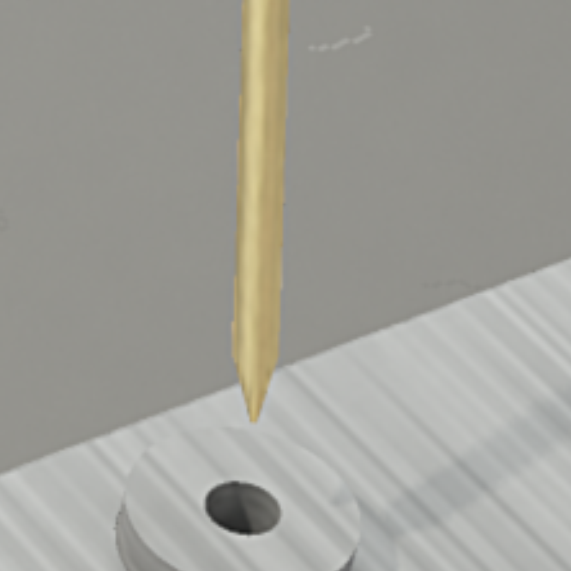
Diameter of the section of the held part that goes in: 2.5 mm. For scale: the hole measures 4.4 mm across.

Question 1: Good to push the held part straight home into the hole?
No. Tilt the held part's tail end 12 deg right and 33 deg closer to the camera, pivoting on its tip. Then guide it straight in.
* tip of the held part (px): [253, 422]
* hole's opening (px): [242, 508]
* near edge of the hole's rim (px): [236, 533]
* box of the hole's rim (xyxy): [203, 481, 281, 535]
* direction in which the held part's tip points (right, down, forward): [0.00, 0.98, 0.18]
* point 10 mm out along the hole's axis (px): [275, 378]
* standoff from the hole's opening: 0.64 cm
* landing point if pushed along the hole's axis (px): [233, 504]
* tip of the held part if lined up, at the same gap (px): [263, 426]
